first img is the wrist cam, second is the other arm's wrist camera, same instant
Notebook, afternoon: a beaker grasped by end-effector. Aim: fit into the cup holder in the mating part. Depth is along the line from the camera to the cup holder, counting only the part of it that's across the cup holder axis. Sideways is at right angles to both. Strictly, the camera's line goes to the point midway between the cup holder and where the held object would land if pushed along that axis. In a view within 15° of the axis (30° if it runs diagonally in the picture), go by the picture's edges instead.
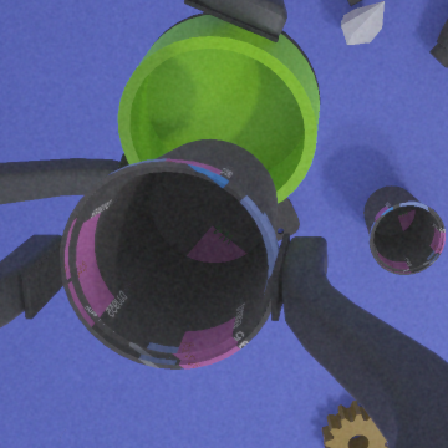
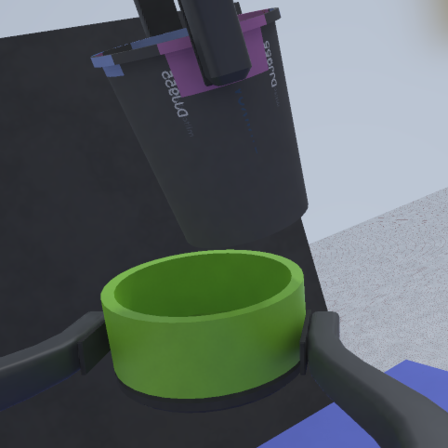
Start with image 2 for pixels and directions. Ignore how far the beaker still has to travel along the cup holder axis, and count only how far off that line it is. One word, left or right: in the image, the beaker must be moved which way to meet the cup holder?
left
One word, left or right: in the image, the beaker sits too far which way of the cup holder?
right
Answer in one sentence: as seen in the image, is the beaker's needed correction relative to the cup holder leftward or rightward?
Its needed correction is leftward.
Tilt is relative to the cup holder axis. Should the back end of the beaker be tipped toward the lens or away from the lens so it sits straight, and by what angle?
Away from the lens, 4°
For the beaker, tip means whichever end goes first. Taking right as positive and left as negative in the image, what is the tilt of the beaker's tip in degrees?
12°
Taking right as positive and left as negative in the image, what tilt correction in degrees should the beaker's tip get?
-12°
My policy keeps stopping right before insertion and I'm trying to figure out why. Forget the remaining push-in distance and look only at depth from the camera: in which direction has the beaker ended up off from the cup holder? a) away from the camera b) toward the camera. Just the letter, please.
a
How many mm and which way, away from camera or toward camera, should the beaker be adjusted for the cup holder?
2.9 mm toward the camera.
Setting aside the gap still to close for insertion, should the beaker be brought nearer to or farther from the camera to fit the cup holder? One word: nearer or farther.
nearer
